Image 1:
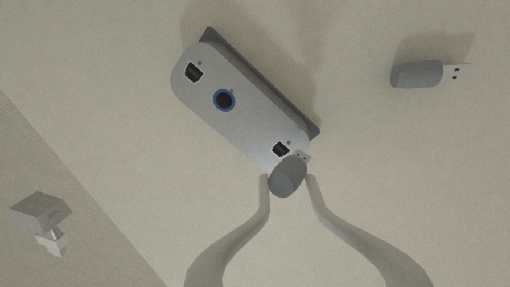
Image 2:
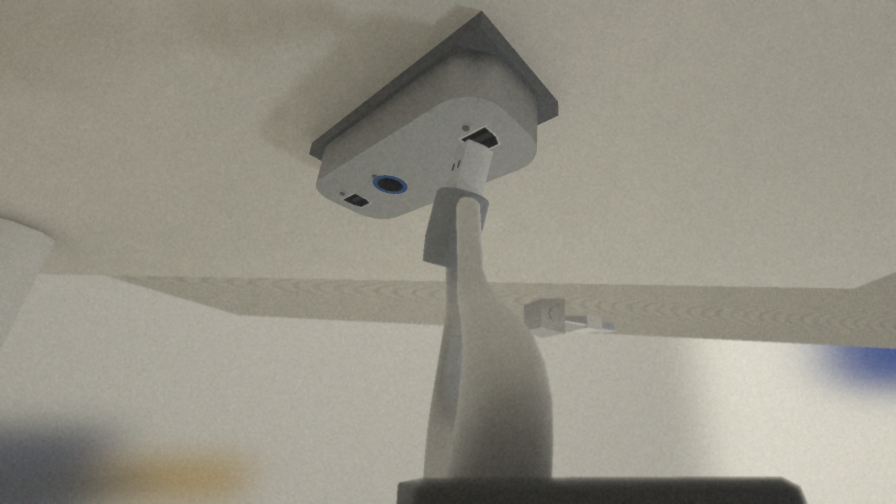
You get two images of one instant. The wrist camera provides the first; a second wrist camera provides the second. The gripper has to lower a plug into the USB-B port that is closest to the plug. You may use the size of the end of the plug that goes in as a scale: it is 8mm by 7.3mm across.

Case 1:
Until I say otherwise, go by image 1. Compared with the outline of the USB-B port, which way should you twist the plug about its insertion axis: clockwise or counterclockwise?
Twist it clockwise.
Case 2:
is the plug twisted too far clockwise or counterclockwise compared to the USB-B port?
counterclockwise
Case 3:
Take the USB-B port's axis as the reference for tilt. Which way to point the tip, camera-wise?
Toward the camera.
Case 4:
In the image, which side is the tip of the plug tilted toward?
Right
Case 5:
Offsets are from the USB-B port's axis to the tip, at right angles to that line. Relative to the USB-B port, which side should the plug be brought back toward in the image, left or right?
Left
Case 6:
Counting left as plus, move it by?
11.7 mm
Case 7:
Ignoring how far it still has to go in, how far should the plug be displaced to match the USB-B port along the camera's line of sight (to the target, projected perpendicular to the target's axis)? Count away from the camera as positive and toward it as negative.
+3.0 mm
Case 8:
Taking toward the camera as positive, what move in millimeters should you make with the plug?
-3.0 mm
